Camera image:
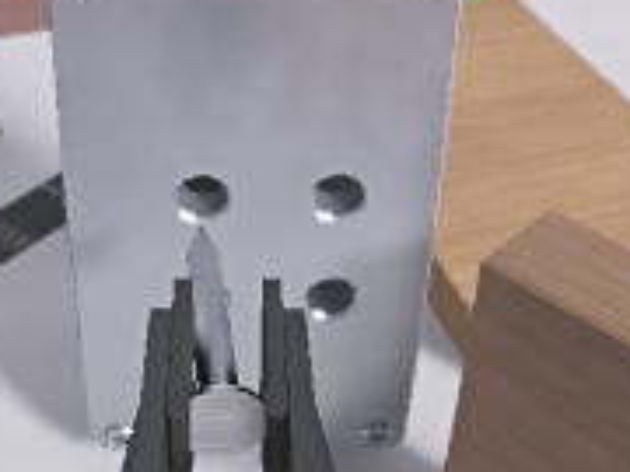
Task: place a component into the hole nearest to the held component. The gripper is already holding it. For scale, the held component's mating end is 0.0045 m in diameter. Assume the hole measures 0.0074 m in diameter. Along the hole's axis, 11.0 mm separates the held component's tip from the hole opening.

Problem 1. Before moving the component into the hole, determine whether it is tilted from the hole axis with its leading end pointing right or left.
Left

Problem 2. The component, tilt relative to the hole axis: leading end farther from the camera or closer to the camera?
Farther
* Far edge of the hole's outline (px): [201, 219]

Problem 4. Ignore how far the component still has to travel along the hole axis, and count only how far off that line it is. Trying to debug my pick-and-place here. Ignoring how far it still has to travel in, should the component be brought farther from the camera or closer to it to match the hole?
Farther

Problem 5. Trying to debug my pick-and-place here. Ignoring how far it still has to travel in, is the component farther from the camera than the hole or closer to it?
Closer
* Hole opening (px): [201, 198]
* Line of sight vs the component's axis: 33.3°
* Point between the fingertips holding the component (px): [227, 338]
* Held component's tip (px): [200, 228]
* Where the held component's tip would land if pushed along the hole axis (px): [201, 180]
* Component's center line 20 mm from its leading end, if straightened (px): [196, 331]
